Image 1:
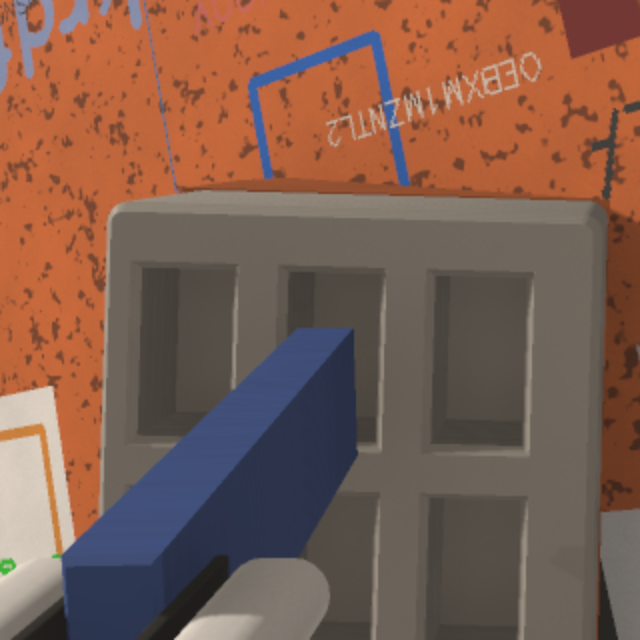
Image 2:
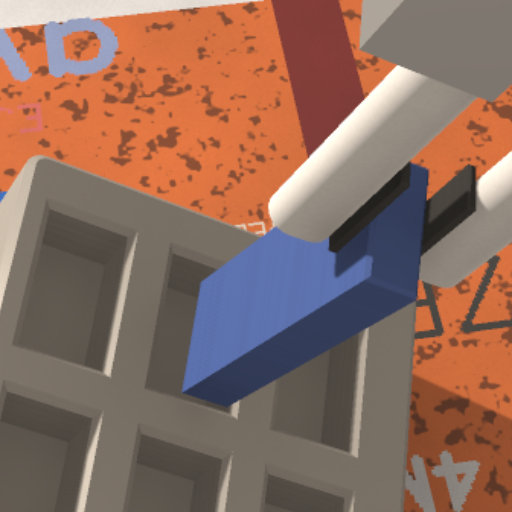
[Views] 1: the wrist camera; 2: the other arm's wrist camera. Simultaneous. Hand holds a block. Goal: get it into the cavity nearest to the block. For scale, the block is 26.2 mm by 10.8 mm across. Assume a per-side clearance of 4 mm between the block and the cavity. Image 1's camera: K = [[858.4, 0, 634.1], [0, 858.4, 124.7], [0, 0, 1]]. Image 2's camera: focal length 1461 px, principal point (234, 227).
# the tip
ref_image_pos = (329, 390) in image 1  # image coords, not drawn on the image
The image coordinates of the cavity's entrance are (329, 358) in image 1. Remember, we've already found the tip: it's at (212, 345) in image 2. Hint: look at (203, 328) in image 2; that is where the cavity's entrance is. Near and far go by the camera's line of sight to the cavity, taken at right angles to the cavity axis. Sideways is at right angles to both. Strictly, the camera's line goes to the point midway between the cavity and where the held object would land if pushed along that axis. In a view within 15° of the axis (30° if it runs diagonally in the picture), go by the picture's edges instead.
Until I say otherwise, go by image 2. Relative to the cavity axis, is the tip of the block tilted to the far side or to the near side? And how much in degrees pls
Far side, 4°
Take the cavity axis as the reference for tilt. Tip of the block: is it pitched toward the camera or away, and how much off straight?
Away, 4°
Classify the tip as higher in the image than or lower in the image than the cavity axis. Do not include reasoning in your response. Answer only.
Lower
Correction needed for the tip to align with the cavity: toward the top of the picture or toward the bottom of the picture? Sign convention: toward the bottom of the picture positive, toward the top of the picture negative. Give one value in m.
-0.0039
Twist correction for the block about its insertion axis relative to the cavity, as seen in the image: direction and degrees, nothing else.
clockwise 2°
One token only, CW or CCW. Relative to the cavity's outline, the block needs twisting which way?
CW
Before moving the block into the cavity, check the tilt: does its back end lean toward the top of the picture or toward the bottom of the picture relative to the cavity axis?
Down
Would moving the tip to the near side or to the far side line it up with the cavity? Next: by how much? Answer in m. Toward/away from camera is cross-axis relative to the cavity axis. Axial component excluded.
Far side, 0.0038 m
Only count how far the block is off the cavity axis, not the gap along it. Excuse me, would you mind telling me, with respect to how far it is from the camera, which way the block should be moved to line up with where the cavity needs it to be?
Farther from the camera
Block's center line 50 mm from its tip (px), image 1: (215, 538)
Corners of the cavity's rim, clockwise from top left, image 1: (285, 272), (378, 275), (373, 444), (280, 442)
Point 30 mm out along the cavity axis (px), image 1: (265, 407)
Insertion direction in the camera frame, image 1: [0.00, 0.00, 1.00]
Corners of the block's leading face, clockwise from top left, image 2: (202, 287), (238, 300), (222, 403), (184, 391)
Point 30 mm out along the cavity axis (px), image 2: (263, 269)
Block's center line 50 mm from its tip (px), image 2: (327, 269)
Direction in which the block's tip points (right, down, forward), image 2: [-0.45, 0.35, 0.82]
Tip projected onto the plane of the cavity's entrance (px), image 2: (205, 351)
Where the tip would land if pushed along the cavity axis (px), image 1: (335, 385)
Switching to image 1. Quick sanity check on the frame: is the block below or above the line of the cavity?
Below
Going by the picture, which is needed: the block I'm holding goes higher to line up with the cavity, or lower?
higher
